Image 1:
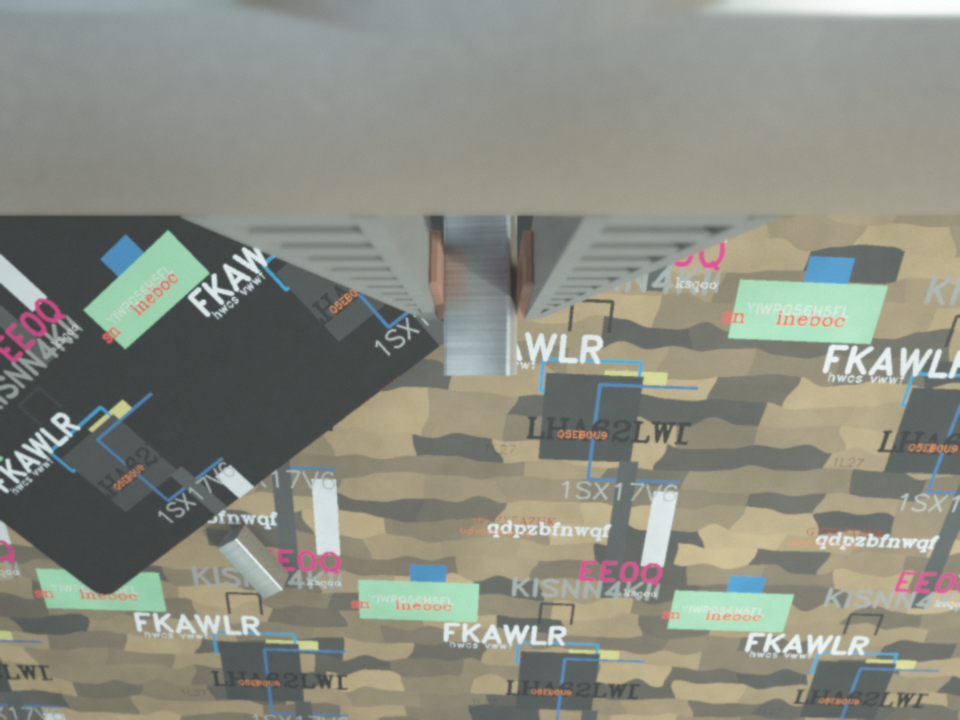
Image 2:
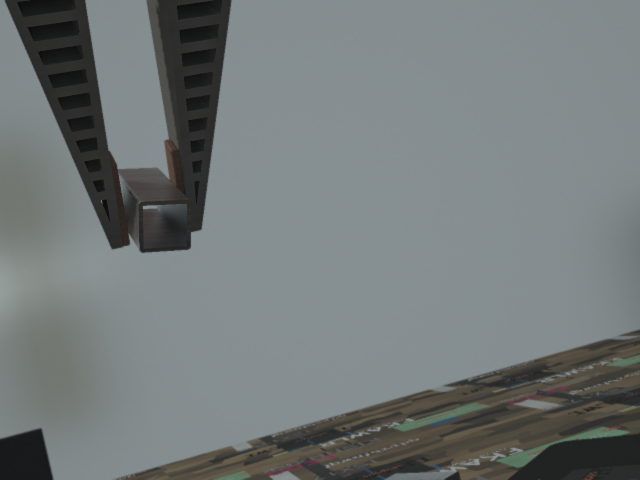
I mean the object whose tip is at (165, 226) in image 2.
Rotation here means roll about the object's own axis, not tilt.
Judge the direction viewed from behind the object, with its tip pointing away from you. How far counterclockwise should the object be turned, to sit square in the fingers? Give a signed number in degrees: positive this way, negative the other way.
-9.2
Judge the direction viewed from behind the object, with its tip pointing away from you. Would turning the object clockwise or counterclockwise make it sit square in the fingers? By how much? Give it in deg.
9.2° clockwise
